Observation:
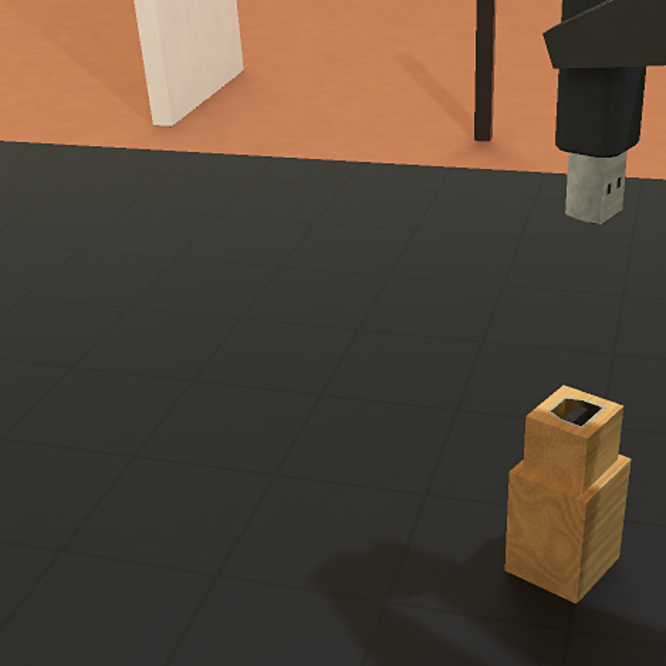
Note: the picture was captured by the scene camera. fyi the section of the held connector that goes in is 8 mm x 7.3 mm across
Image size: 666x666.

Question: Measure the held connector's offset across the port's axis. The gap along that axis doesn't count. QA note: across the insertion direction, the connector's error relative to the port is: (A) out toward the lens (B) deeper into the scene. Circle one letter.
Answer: A

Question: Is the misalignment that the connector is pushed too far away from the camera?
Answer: No

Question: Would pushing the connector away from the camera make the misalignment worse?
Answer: No
